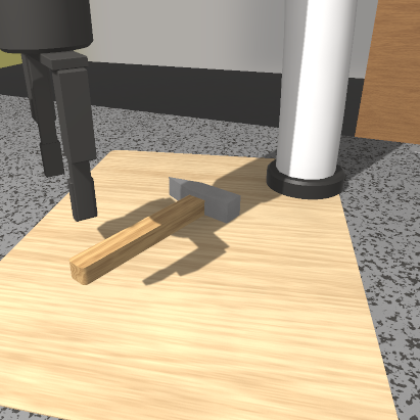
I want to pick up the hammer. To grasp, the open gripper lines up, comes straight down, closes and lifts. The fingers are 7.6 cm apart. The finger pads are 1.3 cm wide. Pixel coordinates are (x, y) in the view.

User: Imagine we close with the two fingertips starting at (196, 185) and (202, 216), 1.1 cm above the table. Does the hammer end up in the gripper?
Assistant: Yes
